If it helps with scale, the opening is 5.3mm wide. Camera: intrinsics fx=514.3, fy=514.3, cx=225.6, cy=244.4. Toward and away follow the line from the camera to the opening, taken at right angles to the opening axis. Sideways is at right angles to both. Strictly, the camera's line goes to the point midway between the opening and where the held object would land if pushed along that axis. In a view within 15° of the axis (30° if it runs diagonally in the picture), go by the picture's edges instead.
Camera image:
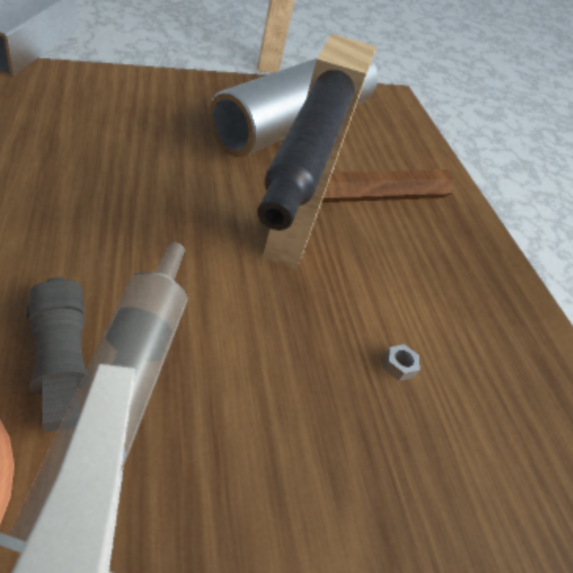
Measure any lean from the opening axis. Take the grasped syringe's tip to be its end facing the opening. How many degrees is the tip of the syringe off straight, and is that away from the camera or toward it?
9°, toward the camera
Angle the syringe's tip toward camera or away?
away
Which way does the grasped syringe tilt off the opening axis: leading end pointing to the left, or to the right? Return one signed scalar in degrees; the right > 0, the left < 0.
-7
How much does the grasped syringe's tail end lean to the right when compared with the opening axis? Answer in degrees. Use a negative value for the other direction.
7
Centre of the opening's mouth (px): (274, 216)
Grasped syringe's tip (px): (177, 247)
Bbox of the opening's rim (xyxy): [265, 208, 284, 224]
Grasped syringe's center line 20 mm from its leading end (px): (146, 319)
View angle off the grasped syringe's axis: 58 degrees
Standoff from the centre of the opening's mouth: 23 mm
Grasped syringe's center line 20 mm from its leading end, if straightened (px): (138, 308)
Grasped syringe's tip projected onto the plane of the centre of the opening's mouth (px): (212, 192)
